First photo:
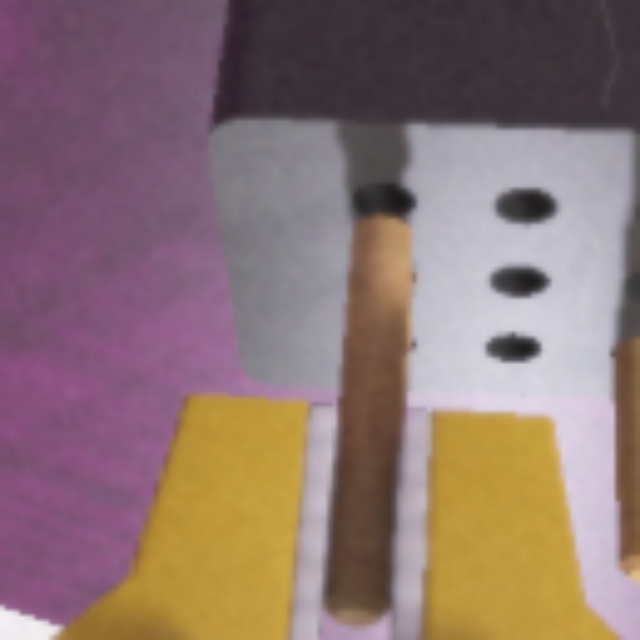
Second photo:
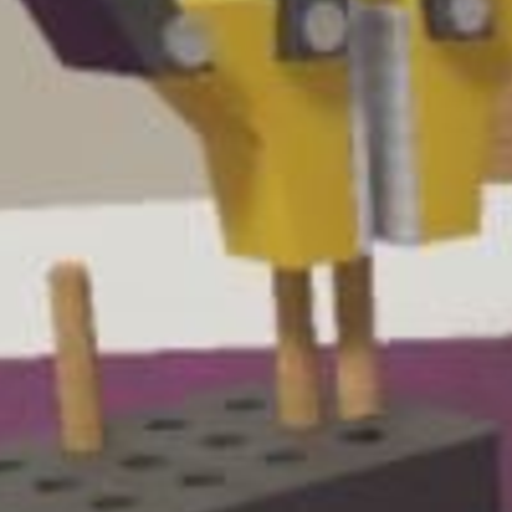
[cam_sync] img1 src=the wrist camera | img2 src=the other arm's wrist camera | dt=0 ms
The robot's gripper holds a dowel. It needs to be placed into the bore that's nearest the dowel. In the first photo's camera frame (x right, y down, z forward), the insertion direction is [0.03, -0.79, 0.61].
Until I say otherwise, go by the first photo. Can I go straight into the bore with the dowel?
Yes. It's lined up and straight, so slide it straight in.
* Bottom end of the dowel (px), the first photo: (382, 224)
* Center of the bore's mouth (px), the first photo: (384, 201)
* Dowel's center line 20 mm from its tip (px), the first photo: (365, 473)
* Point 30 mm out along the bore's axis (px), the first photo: (358, 585)
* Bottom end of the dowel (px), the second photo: (361, 418)
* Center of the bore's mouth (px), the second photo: (363, 436)
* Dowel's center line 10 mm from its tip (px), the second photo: (355, 325)
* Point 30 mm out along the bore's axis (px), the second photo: (345, 153)
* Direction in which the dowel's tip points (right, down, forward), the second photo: [0.04, 0.94, 0.35]
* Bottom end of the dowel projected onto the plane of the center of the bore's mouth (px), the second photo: (362, 436)
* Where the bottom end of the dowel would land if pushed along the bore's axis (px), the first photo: (384, 202)
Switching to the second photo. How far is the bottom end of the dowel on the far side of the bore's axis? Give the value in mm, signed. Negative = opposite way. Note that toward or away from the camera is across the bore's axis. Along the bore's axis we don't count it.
+0.1
